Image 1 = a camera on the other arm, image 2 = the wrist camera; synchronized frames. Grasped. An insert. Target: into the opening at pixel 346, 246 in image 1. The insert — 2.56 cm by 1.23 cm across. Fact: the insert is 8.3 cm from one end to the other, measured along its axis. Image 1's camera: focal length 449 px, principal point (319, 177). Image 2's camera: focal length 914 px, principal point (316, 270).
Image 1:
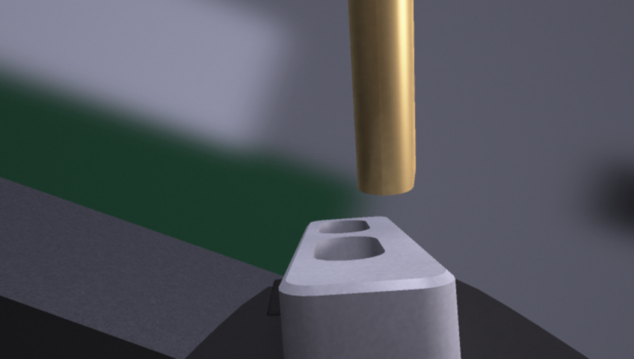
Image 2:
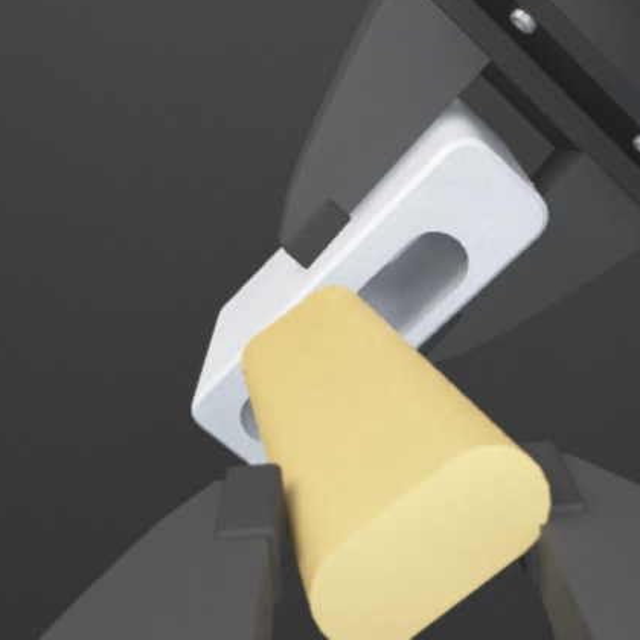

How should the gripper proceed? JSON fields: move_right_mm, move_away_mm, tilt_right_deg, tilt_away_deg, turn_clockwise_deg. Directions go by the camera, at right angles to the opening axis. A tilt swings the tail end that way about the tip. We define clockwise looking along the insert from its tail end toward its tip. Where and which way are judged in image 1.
{"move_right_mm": -9.9, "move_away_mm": -17.7, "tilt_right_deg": -1, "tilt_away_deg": 16, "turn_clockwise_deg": -13}
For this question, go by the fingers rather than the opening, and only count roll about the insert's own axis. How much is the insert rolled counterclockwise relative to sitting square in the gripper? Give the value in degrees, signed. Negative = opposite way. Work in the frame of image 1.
30
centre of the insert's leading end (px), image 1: (388, 177)
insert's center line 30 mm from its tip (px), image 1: (383, 44)
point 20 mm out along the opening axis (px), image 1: (339, 146)
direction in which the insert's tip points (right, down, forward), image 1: [0.08, 0.95, 0.29]
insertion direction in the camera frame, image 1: [0.07, 1.00, 0.01]
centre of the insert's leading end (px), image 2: (304, 339)
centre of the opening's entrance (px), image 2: (408, 288)
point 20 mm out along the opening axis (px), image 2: (416, 333)
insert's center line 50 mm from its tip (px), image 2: (360, 432)
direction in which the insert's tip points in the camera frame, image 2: [-0.16, -0.17, 0.97]
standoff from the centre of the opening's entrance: 0.0128 m
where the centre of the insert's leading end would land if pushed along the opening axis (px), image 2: (306, 310)
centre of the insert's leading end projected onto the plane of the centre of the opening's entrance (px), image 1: (392, 231)
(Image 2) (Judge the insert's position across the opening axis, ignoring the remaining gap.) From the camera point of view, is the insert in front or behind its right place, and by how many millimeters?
Behind, 4.0 mm
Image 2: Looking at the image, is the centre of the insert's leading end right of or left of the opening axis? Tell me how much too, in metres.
left, 0.0199 m
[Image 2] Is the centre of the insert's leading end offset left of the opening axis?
yes
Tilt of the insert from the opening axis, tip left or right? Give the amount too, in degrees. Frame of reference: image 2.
left, 11°
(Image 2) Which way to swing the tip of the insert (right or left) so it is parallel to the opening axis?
right
